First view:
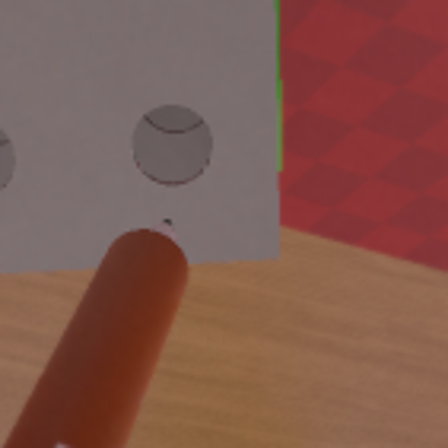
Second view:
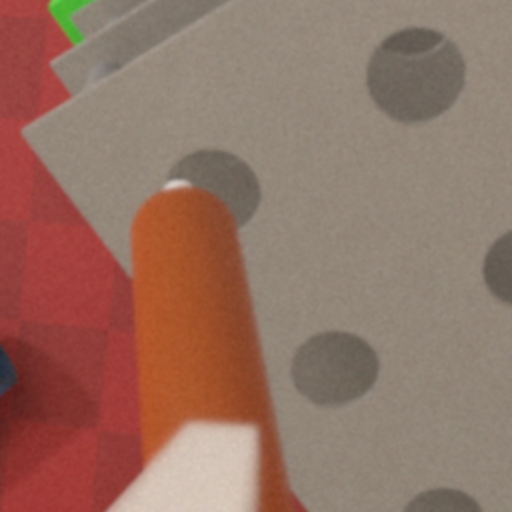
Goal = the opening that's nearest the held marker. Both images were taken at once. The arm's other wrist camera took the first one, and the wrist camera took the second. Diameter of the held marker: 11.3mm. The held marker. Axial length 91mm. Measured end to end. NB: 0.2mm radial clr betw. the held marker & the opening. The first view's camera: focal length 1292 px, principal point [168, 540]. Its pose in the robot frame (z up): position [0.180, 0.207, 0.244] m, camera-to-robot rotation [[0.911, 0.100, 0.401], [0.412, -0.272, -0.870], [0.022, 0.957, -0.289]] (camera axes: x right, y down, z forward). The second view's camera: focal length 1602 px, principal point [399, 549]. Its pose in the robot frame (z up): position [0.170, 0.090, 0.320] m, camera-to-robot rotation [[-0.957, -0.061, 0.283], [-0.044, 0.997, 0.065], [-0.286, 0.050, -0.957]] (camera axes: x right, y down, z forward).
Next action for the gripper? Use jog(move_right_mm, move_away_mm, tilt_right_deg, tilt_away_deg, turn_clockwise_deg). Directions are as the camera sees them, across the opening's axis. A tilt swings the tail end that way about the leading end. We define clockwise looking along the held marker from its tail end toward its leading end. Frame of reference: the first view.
jog(-0.1, -7.2, 8, 0, 0)
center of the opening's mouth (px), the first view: [172, 145]
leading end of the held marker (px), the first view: [168, 223]
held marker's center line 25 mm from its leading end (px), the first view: [134, 296]
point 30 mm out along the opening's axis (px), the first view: [167, 226]
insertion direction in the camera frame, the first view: [0.02, -0.58, 0.81]
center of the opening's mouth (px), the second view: [212, 195]
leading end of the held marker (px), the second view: [177, 180]
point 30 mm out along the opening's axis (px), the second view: [194, 310]
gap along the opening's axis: 11 mm
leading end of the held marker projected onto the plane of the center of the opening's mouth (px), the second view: [185, 143]
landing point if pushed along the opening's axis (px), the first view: [169, 194]
